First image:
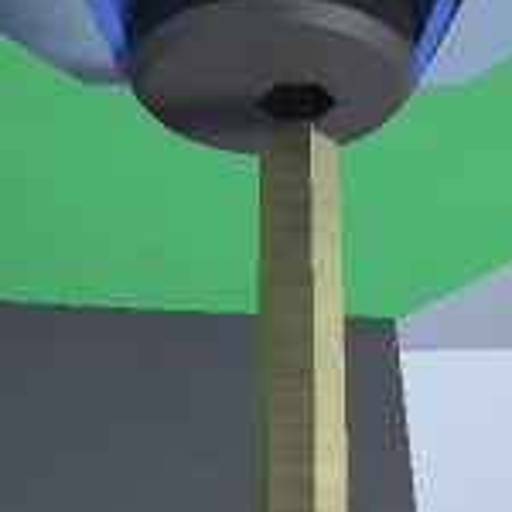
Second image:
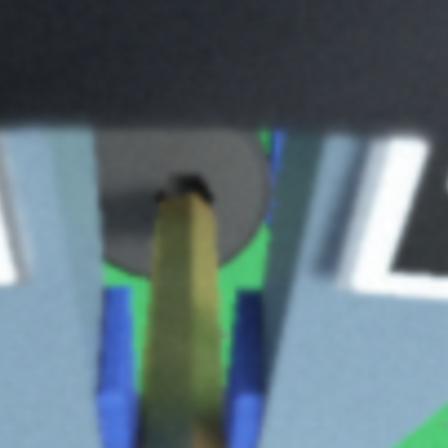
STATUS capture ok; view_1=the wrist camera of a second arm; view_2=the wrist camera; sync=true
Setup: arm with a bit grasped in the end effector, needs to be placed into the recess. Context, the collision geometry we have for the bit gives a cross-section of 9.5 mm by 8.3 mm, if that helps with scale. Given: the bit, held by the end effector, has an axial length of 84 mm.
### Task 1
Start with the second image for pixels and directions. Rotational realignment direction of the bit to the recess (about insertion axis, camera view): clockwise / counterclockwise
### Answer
clockwise
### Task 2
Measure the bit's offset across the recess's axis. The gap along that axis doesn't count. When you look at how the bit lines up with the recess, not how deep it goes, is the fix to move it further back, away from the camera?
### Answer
No
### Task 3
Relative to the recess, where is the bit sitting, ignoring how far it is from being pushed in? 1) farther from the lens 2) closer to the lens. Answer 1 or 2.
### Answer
1
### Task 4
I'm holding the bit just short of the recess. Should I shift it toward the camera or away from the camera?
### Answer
I should shift it toward the camera.
